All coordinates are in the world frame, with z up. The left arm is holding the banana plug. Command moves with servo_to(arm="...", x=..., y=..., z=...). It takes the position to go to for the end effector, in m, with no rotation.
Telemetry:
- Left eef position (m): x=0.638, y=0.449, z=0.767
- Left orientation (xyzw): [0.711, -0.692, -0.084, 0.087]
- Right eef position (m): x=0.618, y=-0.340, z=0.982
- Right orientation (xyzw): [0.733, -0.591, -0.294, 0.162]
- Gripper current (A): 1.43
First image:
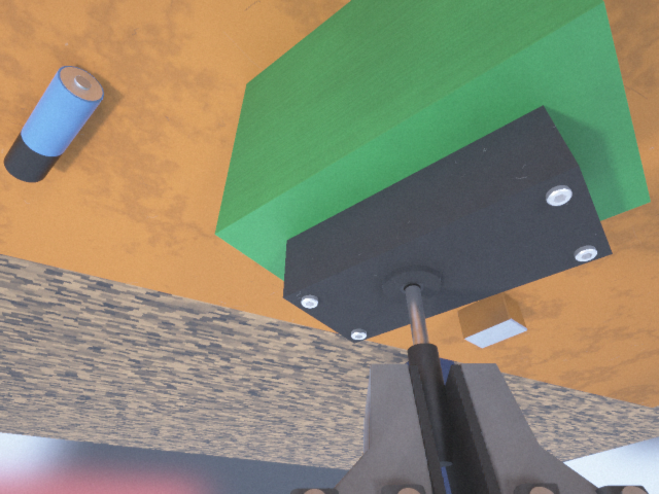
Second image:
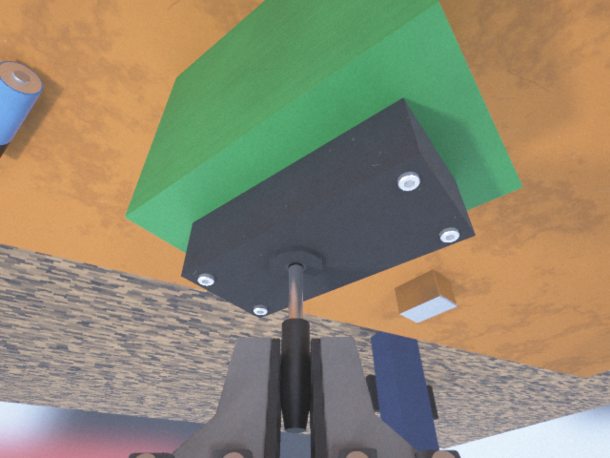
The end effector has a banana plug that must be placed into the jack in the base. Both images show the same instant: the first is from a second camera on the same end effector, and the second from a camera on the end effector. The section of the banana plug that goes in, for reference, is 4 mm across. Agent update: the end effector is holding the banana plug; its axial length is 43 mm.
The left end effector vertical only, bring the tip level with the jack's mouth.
servo_to(arm="left", x=0.638, y=0.449, z=0.767)
